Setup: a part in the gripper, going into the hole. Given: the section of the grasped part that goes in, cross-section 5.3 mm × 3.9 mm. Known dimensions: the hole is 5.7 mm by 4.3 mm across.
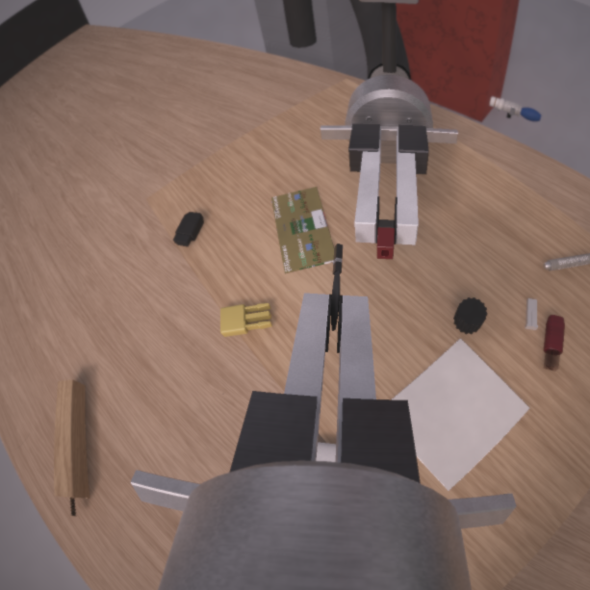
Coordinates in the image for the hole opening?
(385, 253)

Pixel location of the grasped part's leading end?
(338, 246)

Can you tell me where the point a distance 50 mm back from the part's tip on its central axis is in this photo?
(333, 327)

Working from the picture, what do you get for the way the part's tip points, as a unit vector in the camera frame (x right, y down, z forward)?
[0.06, -0.85, 0.53]

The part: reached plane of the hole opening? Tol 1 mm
No

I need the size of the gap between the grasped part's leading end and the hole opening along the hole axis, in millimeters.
6.6 mm

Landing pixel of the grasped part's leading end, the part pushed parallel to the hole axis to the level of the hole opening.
(339, 237)

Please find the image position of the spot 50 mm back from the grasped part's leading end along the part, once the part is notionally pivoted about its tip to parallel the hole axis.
(327, 321)

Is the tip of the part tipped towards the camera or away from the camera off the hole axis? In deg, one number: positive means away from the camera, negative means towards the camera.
-7

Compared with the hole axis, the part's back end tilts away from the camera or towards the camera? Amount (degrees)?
Away, 7°

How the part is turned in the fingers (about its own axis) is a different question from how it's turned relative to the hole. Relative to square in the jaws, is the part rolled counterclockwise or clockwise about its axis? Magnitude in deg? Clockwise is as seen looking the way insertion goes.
Can't tell exactly from this view: somewhere between 27° clockwise and 15° counterclockwise. I'd look again from closer, or from another side.

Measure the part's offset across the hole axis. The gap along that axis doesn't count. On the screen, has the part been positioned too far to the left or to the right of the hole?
It has been positioned too far to the left.

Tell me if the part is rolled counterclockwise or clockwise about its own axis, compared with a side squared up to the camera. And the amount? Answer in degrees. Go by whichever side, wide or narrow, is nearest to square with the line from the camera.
Hard to tell from this view: probably between 34° clockwise and 8° counterclockwise. I'd look again from closer, or from another side.

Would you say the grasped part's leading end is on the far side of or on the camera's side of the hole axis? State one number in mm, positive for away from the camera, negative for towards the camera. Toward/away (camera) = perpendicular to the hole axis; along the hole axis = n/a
-10.3

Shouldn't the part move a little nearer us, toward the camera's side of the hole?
No

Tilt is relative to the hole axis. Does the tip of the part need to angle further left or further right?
Further right

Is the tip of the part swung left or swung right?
It's swung left.

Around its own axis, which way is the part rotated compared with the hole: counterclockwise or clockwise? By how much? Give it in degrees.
Can't tell exactly from this view: probably between 40° clockwise and 2° counterclockwise. A closer look or another angle would help.

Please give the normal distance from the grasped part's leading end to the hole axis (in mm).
29.6 mm
